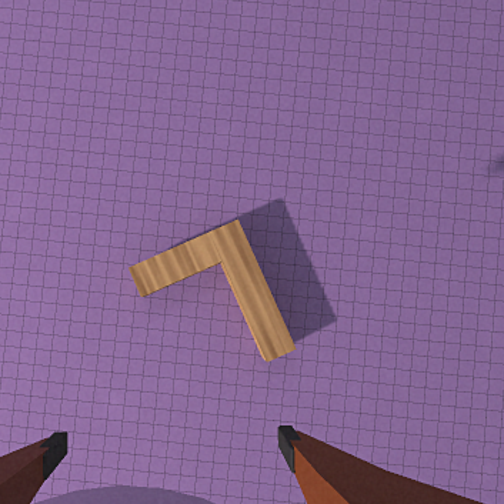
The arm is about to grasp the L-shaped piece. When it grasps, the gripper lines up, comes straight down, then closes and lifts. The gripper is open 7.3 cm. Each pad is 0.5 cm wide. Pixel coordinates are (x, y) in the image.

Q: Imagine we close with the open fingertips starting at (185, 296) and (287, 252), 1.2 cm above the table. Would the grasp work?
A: Yes.
